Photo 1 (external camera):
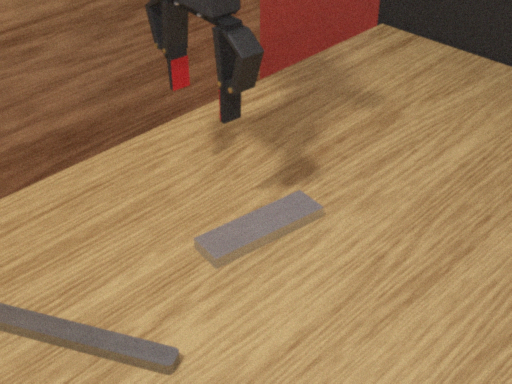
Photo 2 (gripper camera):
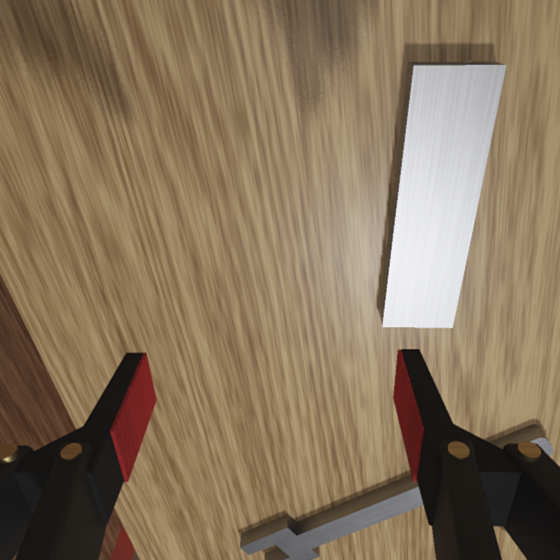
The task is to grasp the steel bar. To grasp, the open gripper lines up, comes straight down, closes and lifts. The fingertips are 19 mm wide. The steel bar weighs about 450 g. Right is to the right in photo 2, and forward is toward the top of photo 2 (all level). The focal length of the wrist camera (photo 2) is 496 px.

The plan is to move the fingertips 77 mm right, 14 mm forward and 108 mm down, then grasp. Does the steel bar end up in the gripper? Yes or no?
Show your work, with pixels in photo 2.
Open fingertips: (365, 206) and (523, 202)
Their height above the table: 6 mm
Way in: clear.
The fingers overlap it by 7 mm from their tips.
Width at the pads: 36 mm
Once gripped, the pads press on it head-on.
Weight: about 450 g
Center of mass: (432, 209), 2 mm horizontally from the middle of where it's gripped
The pads can hold that.
Answer: Yes
